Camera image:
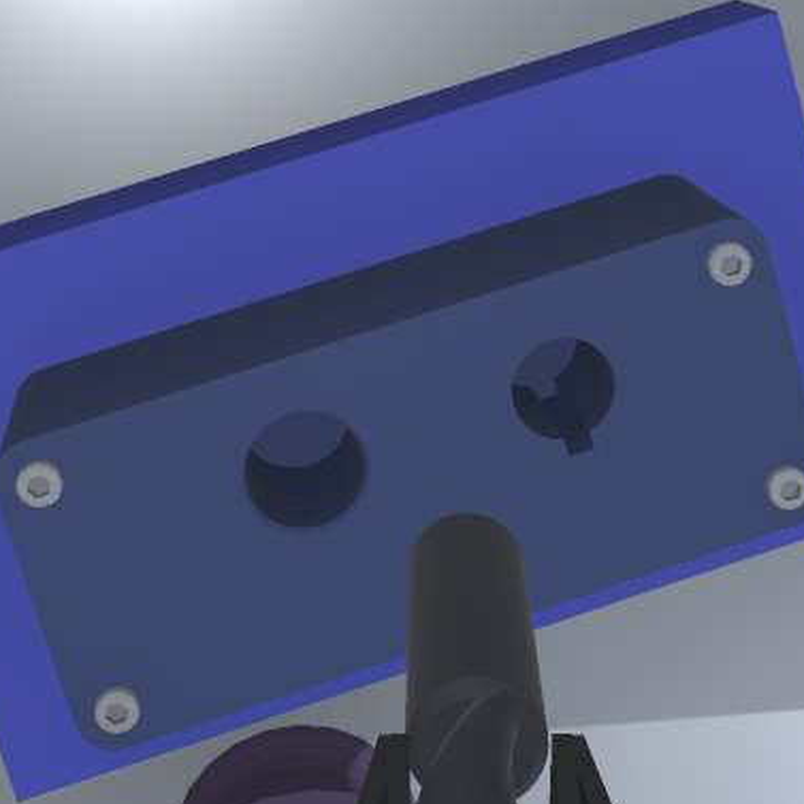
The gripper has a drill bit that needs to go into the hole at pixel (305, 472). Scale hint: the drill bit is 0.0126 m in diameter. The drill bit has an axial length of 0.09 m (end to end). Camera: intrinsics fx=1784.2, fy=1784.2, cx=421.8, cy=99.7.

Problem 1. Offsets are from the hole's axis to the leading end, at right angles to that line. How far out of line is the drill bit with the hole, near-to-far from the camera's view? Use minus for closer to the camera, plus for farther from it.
+5.7 mm
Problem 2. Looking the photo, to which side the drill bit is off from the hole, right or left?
Right
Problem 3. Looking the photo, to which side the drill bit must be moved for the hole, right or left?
Left
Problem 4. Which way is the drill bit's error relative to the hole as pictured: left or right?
Right
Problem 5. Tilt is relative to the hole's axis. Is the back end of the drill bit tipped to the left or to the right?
left
